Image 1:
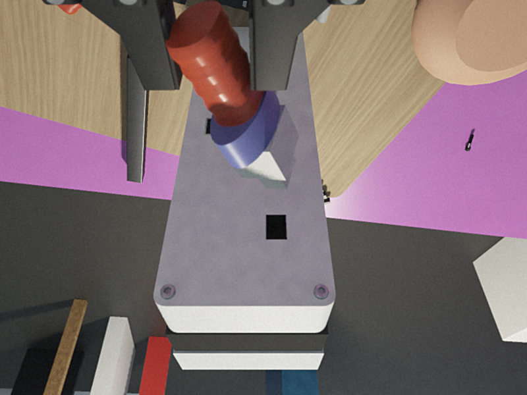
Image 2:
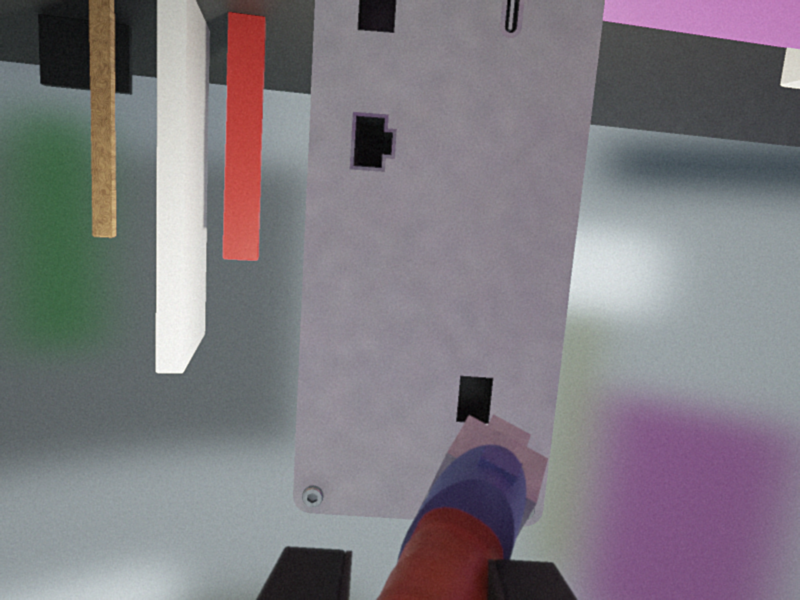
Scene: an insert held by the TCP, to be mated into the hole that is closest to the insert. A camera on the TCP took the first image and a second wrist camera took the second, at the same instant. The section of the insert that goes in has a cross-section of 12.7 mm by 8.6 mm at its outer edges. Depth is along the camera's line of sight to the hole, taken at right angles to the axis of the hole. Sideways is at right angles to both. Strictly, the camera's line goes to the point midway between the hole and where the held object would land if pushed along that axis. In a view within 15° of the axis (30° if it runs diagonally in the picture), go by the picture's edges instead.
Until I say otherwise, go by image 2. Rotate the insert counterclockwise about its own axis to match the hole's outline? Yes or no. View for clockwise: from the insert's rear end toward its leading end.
Yes
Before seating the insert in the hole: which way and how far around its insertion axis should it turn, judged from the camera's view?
counterclockwise 19°
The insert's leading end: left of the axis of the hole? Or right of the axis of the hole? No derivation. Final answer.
Right
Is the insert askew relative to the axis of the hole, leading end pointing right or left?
Right
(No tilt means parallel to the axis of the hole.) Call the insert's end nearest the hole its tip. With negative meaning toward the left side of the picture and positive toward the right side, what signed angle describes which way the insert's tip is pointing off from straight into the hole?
+21°
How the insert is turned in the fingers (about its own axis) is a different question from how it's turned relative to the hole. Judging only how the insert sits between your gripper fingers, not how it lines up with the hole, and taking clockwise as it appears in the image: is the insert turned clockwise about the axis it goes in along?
Yes
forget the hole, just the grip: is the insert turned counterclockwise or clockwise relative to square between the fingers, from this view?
clockwise
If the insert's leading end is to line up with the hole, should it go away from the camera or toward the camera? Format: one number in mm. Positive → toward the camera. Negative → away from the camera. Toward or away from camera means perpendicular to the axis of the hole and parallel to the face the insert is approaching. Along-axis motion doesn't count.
-0.5
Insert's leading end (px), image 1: (280, 174)
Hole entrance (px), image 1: (276, 226)
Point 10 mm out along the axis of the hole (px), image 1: (276, 213)
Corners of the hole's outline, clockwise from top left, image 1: (265, 214), (286, 214), (287, 239), (265, 239)
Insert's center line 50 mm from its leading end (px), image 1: (219, 69)
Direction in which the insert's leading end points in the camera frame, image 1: [0.35, 0.50, 0.79]
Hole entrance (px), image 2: (474, 400)
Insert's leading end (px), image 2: (500, 446)
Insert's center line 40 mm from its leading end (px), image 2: (447, 568)
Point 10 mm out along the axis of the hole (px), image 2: (480, 413)
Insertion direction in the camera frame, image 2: [-0.01, -0.17, 0.99]
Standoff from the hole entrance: 32.2 mm
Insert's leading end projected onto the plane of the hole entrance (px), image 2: (478, 396)
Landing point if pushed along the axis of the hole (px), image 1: (278, 224)
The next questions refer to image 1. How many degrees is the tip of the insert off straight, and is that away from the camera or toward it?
7°, away from the camera
